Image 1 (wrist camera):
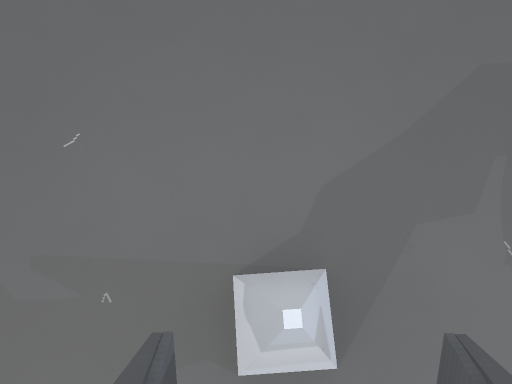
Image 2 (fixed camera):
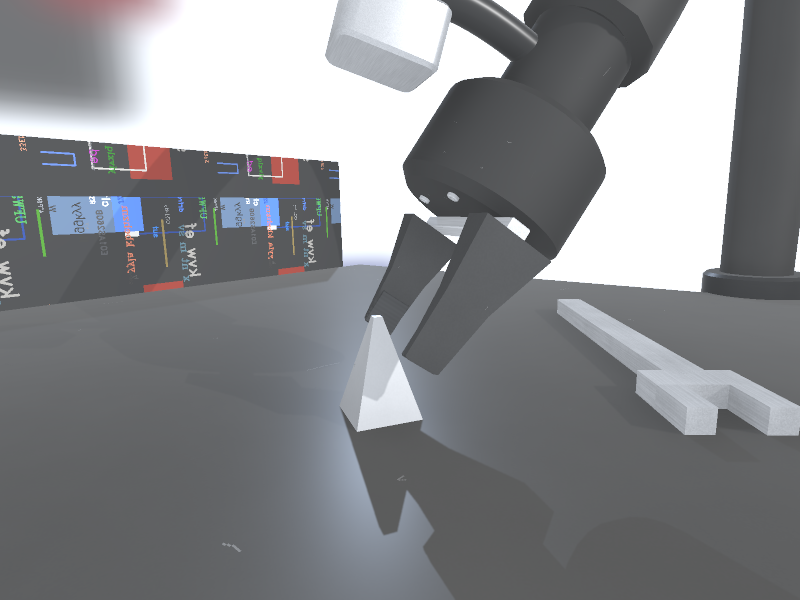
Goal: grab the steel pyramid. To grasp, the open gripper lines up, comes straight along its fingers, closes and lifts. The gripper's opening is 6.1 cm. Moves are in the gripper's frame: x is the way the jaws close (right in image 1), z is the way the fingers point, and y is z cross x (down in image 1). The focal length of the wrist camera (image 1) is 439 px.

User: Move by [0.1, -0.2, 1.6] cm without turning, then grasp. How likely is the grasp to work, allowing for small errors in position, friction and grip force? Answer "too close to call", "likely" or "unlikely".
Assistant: likely

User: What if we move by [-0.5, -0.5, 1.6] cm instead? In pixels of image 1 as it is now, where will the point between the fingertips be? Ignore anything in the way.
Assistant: [281, 303]

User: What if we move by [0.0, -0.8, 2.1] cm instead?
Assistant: [300, 284]

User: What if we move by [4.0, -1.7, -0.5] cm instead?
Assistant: [505, 308]
